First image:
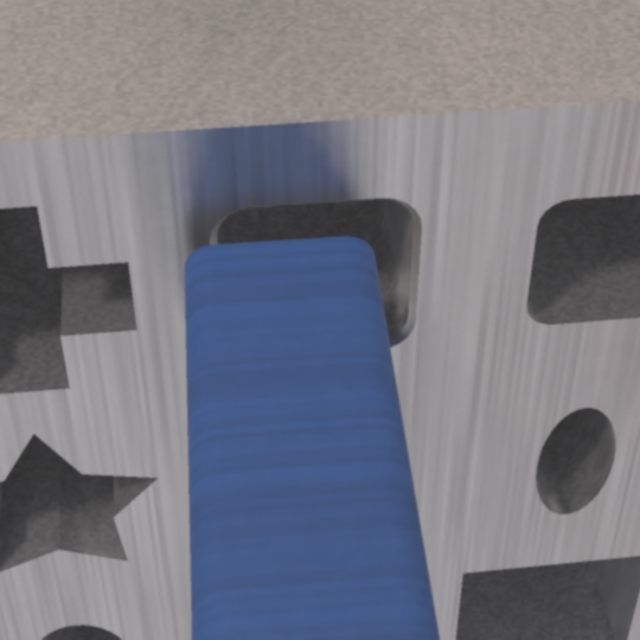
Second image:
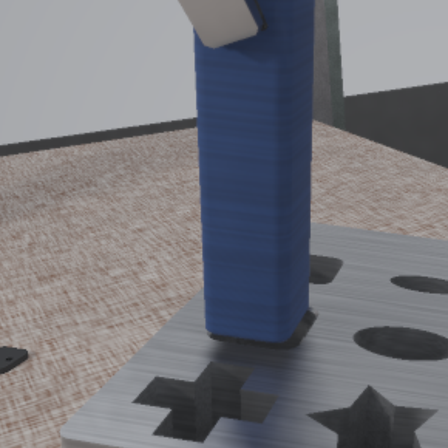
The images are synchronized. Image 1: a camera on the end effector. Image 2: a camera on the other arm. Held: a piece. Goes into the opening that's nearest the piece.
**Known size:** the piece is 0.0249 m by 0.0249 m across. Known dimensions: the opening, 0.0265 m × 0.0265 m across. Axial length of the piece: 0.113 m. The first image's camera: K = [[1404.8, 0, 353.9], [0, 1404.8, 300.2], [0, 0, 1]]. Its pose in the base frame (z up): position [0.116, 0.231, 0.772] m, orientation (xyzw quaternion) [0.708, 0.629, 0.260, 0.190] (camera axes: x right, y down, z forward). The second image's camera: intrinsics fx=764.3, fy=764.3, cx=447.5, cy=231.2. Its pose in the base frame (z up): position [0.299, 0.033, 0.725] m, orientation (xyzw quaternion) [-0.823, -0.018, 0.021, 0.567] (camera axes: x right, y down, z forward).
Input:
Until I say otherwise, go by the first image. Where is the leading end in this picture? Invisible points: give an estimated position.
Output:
x=281, y=304

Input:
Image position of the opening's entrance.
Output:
x=316, y=282

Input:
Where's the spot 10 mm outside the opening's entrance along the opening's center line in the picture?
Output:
x=325, y=333

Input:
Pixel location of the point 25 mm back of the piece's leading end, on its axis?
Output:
x=294, y=444

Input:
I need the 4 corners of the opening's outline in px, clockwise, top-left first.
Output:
x=215, y=215, x=416, y=201, x=408, y=343, x=225, y=358

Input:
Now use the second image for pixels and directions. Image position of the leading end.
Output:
x=258, y=319

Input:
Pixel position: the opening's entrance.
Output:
x=264, y=322

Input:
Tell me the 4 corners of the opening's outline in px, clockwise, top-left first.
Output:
x=239, y=297, x=319, y=309, x=293, y=350, x=204, y=337

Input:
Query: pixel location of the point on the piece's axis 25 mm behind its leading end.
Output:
x=258, y=242

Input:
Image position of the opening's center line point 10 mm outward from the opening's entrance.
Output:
x=264, y=292

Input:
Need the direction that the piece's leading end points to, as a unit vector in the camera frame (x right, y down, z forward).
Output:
[-0.09, 0.92, 0.39]

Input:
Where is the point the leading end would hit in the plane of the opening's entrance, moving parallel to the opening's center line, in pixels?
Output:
x=258, y=330

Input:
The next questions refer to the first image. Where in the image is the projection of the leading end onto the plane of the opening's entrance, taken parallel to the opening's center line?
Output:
x=278, y=286

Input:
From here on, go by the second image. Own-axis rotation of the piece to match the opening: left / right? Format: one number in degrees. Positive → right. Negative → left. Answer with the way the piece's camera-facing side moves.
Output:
0

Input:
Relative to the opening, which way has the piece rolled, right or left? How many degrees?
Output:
0°

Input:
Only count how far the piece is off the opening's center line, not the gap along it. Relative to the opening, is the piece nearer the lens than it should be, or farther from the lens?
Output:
Nearer

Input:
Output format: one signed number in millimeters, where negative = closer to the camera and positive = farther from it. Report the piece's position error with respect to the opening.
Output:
-5

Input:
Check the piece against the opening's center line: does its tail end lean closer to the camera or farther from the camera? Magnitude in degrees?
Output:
1° closer

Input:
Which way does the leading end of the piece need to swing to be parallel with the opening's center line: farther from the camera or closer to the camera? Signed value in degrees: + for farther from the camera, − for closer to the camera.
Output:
-1

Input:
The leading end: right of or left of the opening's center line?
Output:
left

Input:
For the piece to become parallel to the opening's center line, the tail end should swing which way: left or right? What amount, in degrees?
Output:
0°

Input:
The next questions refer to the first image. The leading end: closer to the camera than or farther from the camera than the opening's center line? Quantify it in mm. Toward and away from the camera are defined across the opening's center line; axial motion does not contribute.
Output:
0 mm

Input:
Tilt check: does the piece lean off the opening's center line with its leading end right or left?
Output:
right

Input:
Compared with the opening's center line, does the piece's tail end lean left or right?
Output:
left
